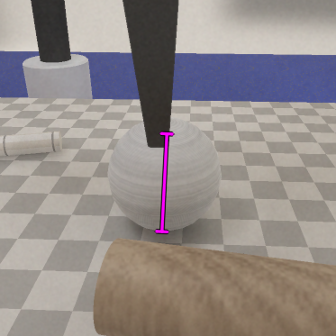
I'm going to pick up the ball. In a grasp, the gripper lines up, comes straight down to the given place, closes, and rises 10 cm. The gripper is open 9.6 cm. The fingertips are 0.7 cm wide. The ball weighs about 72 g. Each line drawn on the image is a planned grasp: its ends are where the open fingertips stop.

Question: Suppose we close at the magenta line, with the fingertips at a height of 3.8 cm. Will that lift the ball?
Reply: Yes.
